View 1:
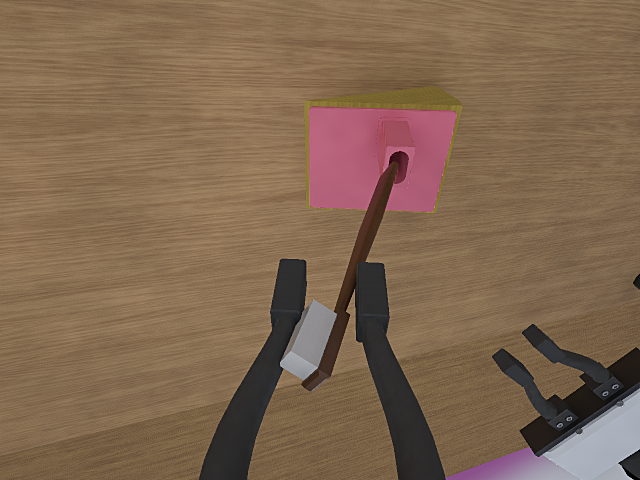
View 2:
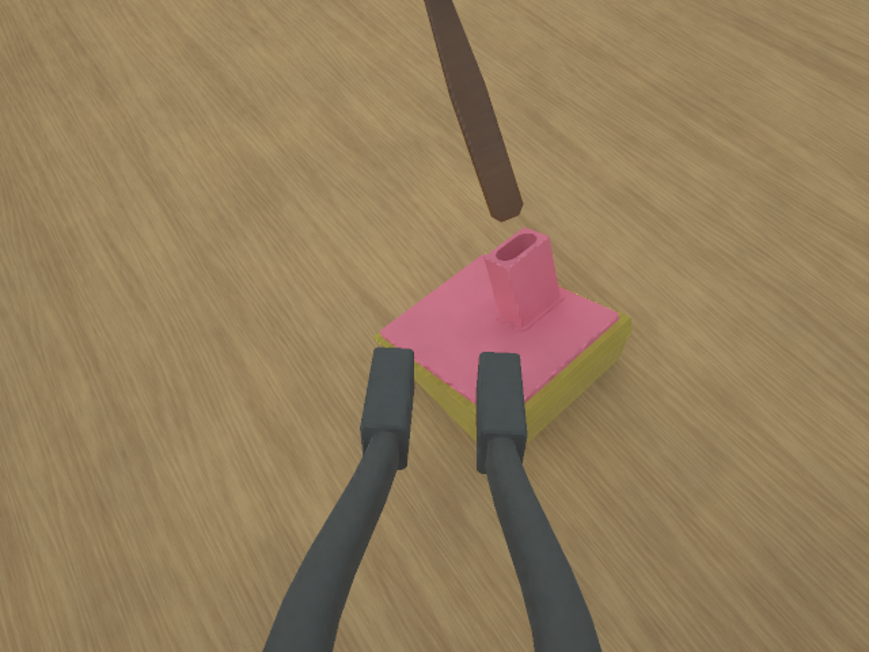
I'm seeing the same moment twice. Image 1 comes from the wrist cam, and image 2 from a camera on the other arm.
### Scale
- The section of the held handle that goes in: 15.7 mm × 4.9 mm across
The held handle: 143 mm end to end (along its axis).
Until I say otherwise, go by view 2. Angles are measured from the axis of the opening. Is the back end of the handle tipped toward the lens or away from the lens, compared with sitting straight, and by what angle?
Away from the lens, 13°
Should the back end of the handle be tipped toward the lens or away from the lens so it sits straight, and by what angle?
Toward the lens, 13°
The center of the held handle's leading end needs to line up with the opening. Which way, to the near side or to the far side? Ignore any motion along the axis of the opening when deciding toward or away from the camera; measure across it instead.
near side
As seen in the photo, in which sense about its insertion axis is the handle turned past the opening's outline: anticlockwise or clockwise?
clockwise
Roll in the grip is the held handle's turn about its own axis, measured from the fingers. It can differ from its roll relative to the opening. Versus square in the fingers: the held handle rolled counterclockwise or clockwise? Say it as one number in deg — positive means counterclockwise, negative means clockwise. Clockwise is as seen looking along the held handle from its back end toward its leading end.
-28
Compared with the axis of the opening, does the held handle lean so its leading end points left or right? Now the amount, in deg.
5° right
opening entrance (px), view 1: x=397, y=168
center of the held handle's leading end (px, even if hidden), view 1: x=389, y=169
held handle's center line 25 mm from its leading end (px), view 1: x=382, y=190
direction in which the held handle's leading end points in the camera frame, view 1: [0.29, -0.56, 0.77]
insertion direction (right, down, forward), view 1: [0.05, -0.65, 0.76]
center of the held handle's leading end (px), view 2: x=509, y=218
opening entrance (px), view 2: x=516, y=246
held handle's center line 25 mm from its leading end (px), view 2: x=492, y=166
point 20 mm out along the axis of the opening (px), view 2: x=507, y=209
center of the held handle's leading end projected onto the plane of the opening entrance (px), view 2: x=514, y=237
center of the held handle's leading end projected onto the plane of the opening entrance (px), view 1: x=388, y=160
